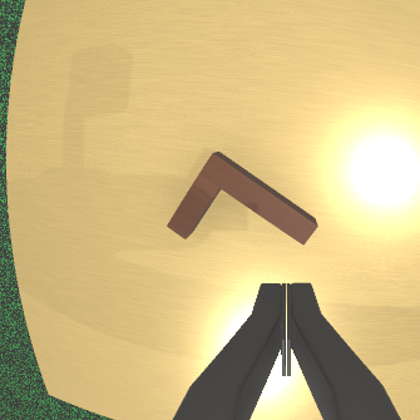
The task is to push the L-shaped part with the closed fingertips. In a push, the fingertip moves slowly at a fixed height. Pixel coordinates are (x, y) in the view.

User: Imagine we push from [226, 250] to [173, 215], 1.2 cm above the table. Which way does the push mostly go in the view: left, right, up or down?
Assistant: left

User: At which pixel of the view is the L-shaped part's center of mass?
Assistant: [237, 199]

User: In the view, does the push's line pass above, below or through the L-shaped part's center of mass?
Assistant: Below it

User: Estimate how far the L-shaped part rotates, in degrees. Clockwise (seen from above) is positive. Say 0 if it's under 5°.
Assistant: 28
